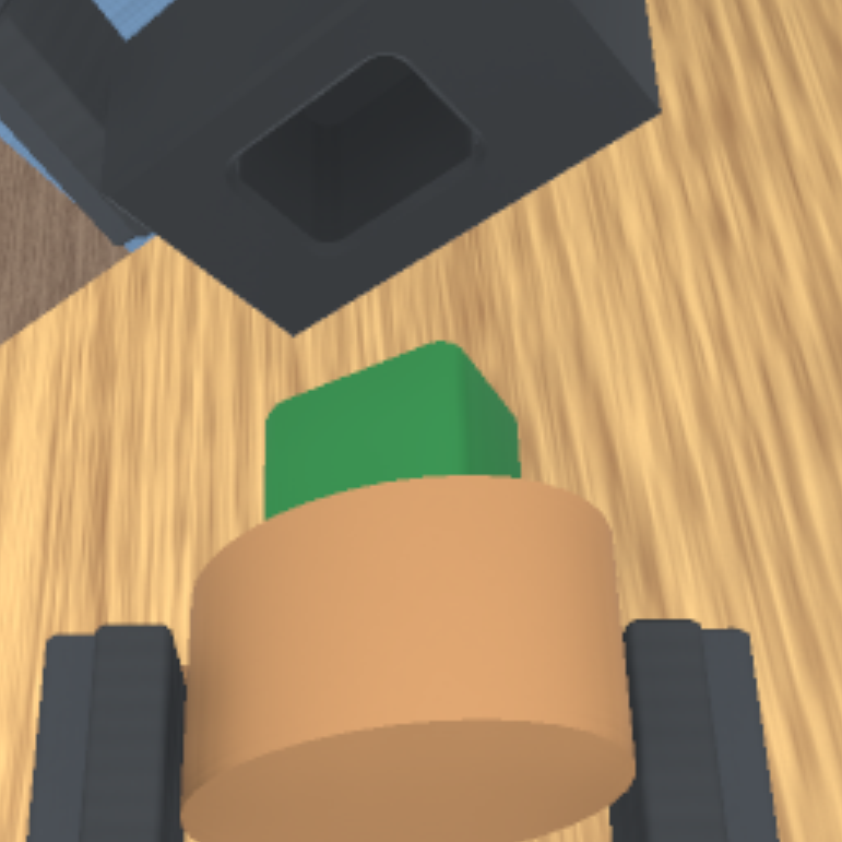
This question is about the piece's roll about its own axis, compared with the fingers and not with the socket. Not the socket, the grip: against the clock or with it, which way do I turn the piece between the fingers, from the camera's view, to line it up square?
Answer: with
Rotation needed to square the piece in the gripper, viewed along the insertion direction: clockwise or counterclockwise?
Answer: Clockwise
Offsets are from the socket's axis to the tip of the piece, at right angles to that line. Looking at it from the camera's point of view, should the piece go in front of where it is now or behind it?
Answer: front
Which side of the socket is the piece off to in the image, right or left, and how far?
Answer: Right, 3.0 mm
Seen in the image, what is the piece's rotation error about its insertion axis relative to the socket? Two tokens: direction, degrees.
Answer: clockwise 10
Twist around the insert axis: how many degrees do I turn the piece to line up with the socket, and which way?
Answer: 10°, counterclockwise
